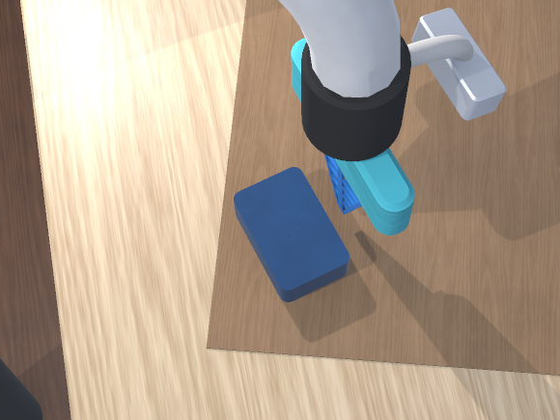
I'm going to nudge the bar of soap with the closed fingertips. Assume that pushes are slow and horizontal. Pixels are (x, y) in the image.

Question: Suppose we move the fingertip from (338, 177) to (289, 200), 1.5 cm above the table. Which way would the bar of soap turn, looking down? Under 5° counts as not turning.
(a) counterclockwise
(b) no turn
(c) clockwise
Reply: a
